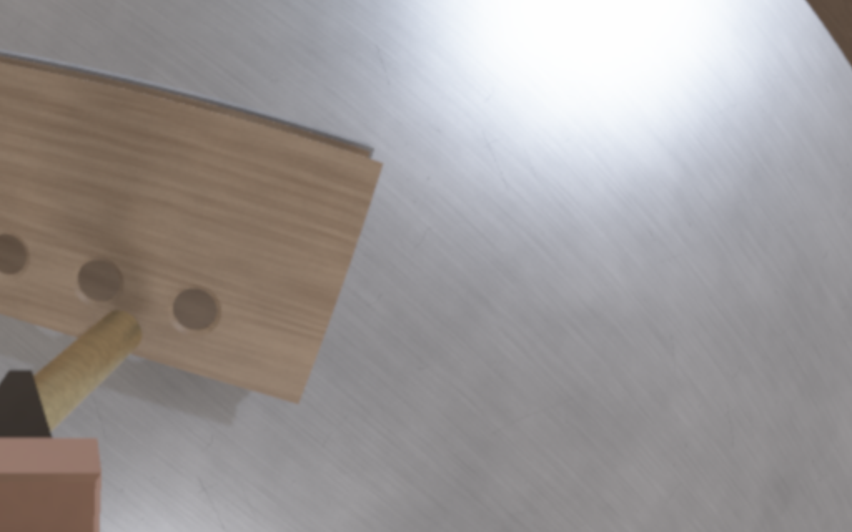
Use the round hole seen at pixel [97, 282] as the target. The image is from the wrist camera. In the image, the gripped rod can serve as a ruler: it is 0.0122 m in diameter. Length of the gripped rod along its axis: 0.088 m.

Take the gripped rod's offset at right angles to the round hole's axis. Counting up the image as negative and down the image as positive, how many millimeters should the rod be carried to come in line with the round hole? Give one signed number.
-10.8 mm

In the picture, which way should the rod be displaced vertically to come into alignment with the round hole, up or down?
Up

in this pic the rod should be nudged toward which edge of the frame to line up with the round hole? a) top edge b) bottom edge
a

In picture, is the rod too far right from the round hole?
Yes

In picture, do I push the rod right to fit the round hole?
No

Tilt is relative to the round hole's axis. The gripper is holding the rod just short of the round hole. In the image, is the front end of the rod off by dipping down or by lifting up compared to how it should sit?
up

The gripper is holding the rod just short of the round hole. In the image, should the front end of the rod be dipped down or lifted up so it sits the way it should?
down

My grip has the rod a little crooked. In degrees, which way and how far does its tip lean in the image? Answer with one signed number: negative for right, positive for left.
-13°

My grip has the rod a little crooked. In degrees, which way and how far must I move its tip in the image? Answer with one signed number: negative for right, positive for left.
13°

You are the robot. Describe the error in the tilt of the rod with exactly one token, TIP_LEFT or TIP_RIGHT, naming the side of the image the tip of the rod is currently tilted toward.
TIP_RIGHT
